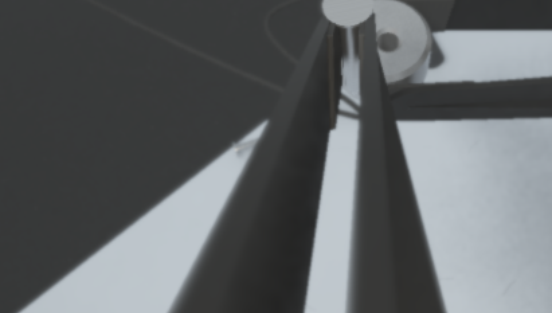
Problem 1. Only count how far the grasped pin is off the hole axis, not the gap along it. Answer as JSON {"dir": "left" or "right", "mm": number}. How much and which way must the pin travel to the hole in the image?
{"dir": "right", "mm": 10.9}
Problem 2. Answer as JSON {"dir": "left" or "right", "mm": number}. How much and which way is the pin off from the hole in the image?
{"dir": "left", "mm": 10.9}
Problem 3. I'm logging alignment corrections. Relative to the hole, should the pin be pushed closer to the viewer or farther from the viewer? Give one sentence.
It should be pushed farther from the viewer.
